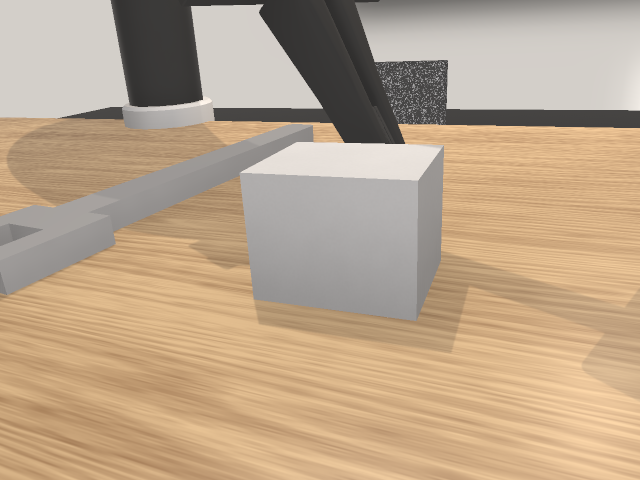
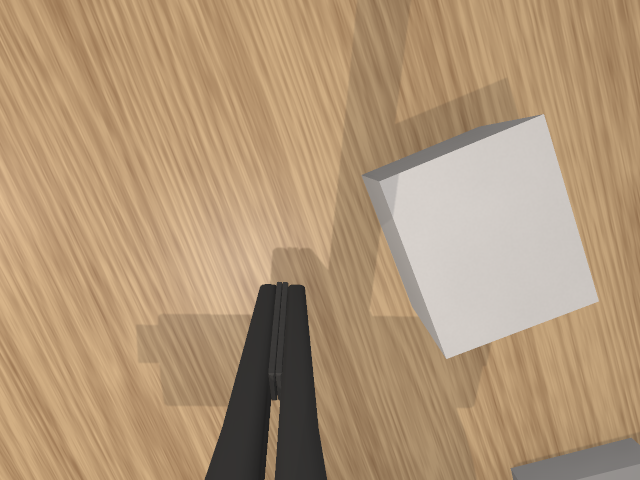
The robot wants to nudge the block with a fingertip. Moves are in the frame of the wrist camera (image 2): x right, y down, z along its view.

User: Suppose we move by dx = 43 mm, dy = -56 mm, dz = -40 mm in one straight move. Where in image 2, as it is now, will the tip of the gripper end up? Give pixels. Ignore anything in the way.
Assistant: (445, 91)

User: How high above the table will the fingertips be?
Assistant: 47 mm

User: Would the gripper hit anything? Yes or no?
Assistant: Yes

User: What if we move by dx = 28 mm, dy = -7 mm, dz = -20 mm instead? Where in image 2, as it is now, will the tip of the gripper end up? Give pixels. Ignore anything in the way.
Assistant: (371, 282)
